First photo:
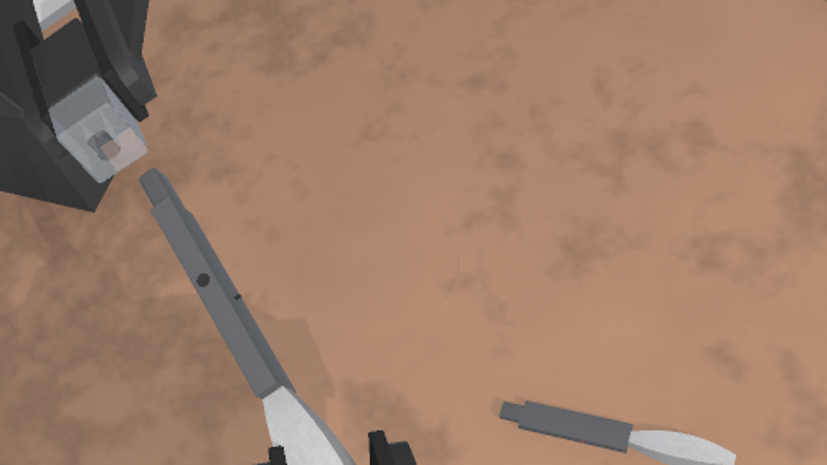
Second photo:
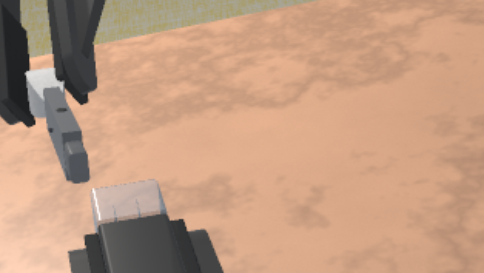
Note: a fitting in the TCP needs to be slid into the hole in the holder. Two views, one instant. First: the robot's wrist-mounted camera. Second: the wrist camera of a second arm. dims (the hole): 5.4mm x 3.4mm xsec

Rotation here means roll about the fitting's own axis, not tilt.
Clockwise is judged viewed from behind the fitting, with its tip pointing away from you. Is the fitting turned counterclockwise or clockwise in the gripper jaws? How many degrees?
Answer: Counterclockwise, 22°
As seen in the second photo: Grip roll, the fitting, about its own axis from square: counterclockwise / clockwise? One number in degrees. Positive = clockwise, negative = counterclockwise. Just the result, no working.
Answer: 22
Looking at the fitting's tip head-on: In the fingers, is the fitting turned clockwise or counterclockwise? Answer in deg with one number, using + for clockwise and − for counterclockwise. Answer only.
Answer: 22
